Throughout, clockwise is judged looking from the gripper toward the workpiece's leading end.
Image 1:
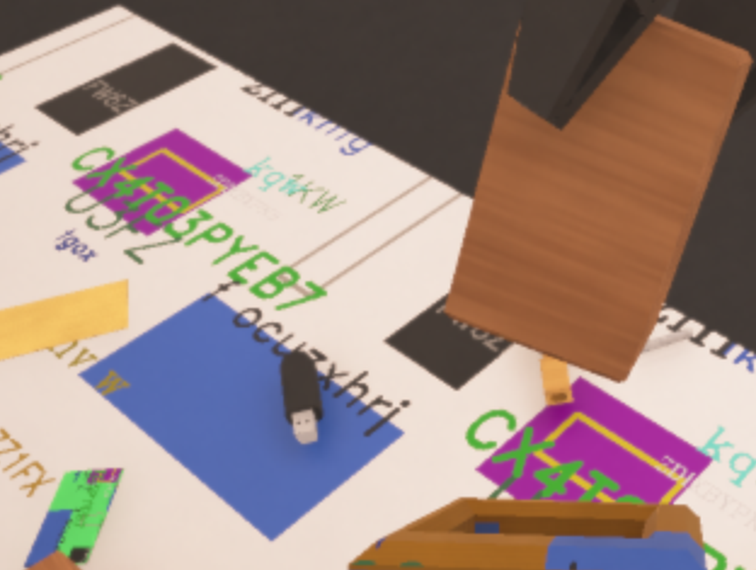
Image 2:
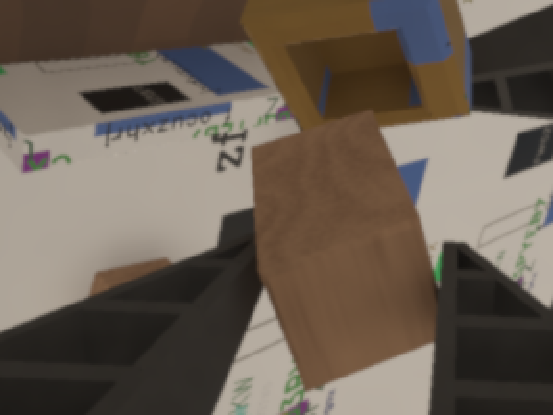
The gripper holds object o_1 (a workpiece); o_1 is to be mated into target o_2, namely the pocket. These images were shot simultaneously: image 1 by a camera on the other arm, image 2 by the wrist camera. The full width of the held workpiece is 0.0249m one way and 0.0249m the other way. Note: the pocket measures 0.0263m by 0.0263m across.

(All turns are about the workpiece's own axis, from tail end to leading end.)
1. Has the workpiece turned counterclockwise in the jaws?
Yes
